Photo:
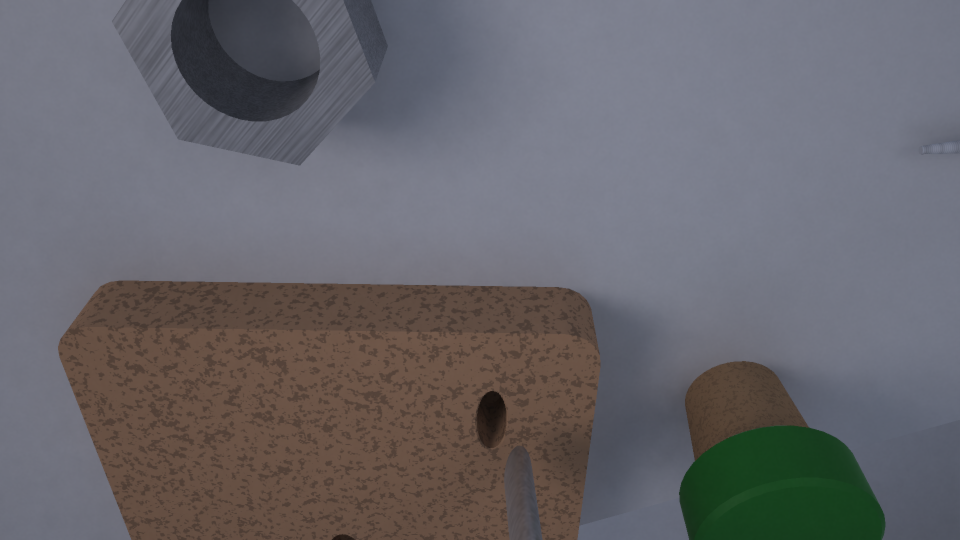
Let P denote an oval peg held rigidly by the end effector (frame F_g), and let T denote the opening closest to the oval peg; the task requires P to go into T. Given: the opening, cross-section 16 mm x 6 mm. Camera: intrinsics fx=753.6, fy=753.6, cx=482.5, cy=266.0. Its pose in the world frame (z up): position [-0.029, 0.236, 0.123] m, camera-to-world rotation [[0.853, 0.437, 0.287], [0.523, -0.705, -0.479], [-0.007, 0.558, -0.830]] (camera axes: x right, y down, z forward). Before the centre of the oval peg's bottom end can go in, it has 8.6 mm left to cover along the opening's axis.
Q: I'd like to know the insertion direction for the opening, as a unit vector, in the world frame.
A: [0.00, 0.00, -1.00]

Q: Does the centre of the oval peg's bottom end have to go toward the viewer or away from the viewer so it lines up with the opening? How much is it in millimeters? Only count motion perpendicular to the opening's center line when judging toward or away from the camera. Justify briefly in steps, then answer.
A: Tip at [518, 476], opening at [491, 421]
Gap along the axis ≈ 8.6 mm
Pushed straight in, it lands at [516, 443]
Its miss has a component of 22.4 px away from the viewer
Scale that way ≈ 3.49 px/mm
Offset = 22.4 / 3.49 = 6.4 mm
Answer: 6.4 mm toward

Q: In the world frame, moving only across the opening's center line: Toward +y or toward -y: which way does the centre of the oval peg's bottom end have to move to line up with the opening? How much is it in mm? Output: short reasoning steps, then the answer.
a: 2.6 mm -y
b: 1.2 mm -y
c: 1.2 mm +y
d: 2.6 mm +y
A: Move to the right ≈ -5.0 mm, along [0.84, 0.55, 0.00]
Move away from the viewer ≈ -6.4 mm, along [0.55, -0.84, 0.00]
y: -5.0 × 0.55 + -6.4 × -0.84 = 2.6 mm
Answer: d

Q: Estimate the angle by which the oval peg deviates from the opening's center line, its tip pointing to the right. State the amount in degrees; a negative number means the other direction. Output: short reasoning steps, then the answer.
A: Tip at [518, 476]
10 mm back along its center line: [522, 513]
If it were straight, that would be at [519, 519]
The difference has a component of 2.7 px to the right
At about 5.45 px/mm, that's 2.7 / 5.45 = 0.5 mm
Its rear end leans asin(0.5 / 10) = 3° that way, so its tip points to the left
Answer: -3

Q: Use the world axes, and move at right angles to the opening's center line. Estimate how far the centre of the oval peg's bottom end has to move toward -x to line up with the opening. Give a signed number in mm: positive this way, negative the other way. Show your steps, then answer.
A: Move to the right ≈ -5.0 mm, along [0.84, 0.55, 0.00]
Move away from the viewer ≈ -6.4 mm, along [0.55, -0.84, 0.00]
x: -5.0 × 0.84 + -6.4 × 0.55 = -7.7 mm
Answer: 7.7

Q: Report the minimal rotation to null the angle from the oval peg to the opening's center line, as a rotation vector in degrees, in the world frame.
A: [9, 3, 0]

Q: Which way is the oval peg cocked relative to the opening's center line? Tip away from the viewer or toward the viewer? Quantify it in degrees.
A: 9 degrees away

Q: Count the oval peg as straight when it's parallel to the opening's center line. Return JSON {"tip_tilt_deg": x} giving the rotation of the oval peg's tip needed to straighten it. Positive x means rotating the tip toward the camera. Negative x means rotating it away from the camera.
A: {"tip_tilt_deg": 9}

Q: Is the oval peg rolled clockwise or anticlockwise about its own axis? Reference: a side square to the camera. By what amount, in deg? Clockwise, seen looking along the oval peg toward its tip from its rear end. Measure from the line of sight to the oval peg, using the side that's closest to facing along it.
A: 7 degrees clockwise

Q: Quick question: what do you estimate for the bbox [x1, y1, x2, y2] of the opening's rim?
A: [476, 392, 506, 448]
